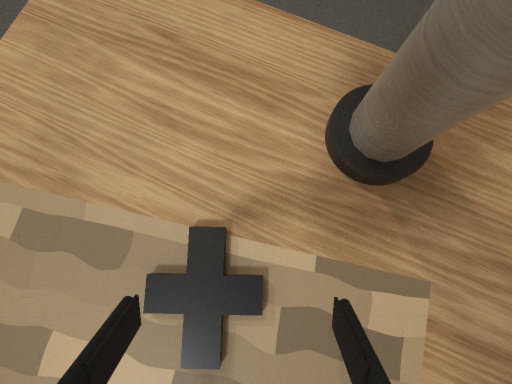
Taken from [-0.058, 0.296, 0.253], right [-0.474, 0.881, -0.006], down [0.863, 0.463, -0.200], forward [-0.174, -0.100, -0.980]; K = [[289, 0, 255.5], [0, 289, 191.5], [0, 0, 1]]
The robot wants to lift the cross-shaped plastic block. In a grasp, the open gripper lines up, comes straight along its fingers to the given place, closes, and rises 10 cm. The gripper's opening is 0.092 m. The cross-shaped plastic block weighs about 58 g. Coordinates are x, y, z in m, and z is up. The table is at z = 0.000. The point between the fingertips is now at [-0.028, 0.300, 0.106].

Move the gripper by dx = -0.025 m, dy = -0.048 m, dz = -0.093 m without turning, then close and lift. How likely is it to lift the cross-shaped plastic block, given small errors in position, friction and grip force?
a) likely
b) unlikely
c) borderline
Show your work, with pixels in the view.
Open fingertips: [152, 230] and [264, 231]
Their height above the table: 0.013 m
Way in: clear.
The fingers overlap it by 0.004 m from their tips.
Width at the pads: 0.029 m
Once gripped, the pads press on it head-on.
Weight: about 58 g
Center of mass: [205, 293]
The pads can hold that.
Answer: a
